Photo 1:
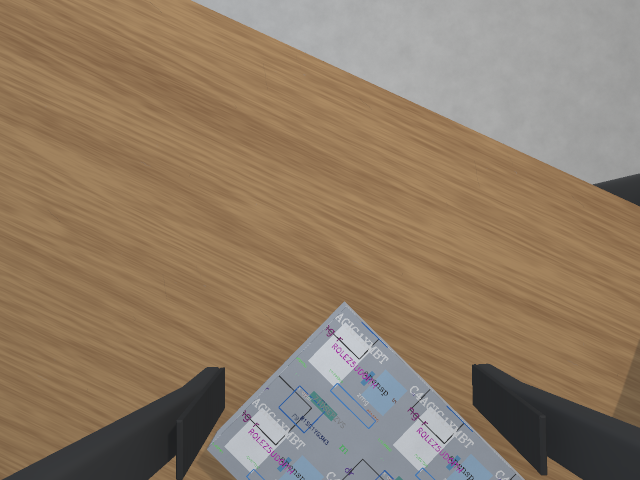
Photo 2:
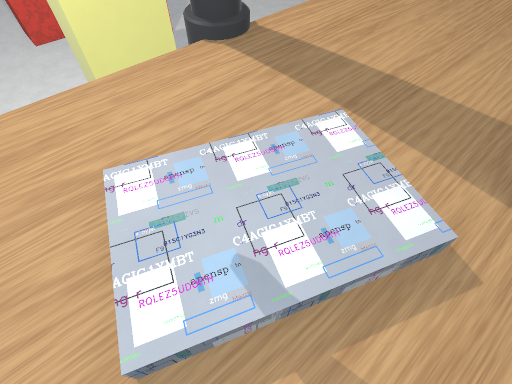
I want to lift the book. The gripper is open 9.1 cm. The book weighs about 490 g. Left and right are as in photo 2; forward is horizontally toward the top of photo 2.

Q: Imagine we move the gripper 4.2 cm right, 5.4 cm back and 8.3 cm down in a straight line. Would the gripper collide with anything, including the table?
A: No.
